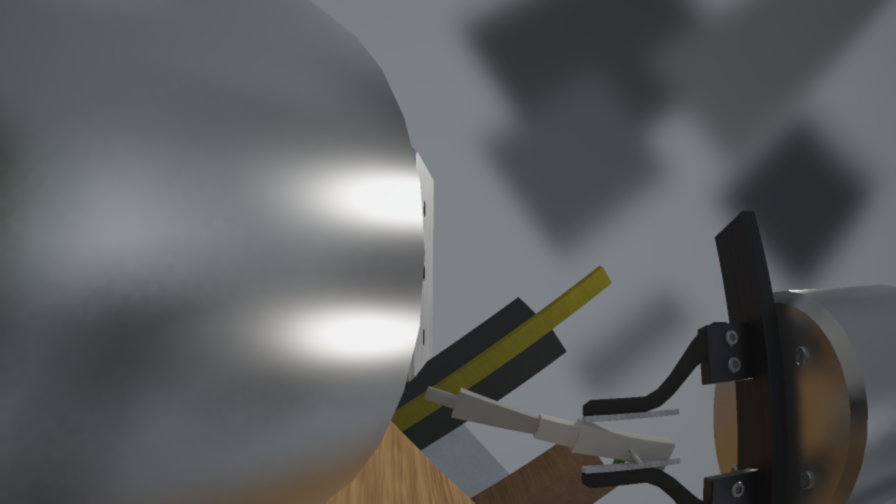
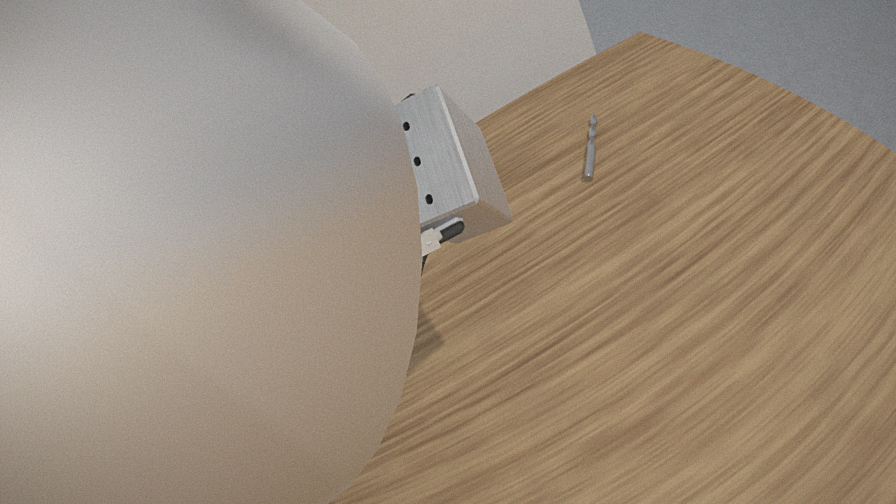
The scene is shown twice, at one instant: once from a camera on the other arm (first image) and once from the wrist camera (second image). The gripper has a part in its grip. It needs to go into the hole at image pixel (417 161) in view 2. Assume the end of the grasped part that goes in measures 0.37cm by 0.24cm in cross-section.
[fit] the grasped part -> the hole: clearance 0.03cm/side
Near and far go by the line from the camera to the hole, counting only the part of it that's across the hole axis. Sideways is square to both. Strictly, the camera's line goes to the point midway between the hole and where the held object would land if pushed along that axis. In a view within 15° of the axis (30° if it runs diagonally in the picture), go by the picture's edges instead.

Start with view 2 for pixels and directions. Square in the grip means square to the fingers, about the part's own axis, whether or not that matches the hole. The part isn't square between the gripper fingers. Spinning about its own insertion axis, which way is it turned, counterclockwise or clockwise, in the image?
counterclockwise

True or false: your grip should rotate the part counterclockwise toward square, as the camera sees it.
False

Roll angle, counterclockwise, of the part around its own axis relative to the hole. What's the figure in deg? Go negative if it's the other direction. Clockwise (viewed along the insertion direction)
+2

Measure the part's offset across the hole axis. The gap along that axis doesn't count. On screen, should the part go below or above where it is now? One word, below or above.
above

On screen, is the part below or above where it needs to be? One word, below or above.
below

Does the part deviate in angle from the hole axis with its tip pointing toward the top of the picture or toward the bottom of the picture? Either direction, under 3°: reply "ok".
Up

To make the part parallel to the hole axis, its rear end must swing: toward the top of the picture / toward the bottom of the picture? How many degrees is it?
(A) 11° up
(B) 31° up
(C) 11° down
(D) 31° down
A

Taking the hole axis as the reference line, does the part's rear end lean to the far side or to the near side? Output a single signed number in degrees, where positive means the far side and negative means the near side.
-14

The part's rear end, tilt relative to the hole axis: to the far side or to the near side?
Near side

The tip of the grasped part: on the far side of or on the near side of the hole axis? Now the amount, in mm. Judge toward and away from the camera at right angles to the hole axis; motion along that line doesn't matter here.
Near side, 20.9 mm

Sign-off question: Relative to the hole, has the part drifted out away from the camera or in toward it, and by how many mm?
In toward the camera, 20.9 mm
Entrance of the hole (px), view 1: x=424, y=273
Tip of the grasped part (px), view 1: x=426, y=392
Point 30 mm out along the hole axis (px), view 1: x=543, y=273
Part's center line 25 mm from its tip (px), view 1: x=518, y=420
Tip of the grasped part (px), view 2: x=438, y=235
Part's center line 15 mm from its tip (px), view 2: x=426, y=243
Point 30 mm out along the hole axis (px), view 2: x=376, y=138
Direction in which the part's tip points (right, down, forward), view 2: [0.24, -0.21, 0.95]
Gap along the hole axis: 0.7 mm
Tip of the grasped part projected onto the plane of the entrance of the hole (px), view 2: x=439, y=235
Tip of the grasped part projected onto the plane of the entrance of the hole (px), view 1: x=423, y=392

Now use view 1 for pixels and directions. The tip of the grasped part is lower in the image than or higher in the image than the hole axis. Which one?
Lower

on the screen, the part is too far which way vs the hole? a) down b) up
a
